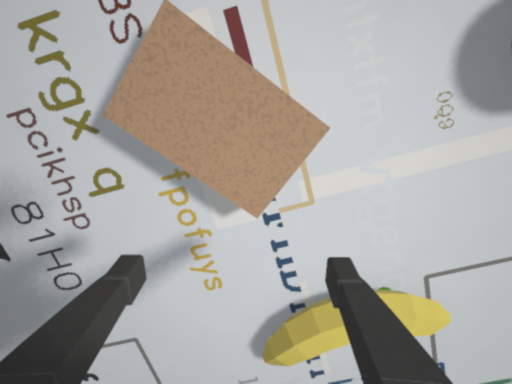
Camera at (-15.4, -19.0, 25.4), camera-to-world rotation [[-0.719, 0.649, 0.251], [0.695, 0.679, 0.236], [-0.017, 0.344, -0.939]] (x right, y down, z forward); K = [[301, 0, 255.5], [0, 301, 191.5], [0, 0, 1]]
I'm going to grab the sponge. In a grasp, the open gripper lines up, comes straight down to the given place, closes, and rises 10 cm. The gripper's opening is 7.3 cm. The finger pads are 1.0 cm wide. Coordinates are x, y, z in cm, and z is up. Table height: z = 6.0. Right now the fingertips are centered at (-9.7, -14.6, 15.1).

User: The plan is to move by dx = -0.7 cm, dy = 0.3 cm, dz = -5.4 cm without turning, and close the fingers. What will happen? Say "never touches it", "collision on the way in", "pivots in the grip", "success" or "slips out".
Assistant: never touches it

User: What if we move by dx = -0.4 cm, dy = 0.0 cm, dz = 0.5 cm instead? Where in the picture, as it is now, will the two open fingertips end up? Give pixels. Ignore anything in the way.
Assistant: (146, 269) and (336, 272)

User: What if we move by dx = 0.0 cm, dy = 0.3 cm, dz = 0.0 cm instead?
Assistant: (151, 273) and (330, 275)

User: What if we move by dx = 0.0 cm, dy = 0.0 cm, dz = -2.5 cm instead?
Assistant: (164, 237) and (315, 239)

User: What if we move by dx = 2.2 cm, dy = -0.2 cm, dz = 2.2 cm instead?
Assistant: (79, 337) and (285, 340)
